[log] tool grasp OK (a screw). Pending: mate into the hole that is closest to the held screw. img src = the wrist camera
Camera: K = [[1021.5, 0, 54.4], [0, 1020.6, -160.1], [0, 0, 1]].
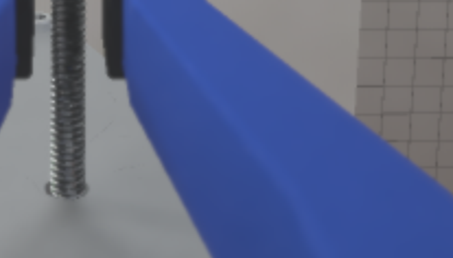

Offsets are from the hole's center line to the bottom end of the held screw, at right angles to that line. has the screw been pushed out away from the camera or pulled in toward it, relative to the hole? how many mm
pulled in toward the camera, 3.7 mm

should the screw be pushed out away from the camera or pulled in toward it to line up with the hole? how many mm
pushed out away from the camera, 3.7 mm

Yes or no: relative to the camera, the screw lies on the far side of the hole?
No
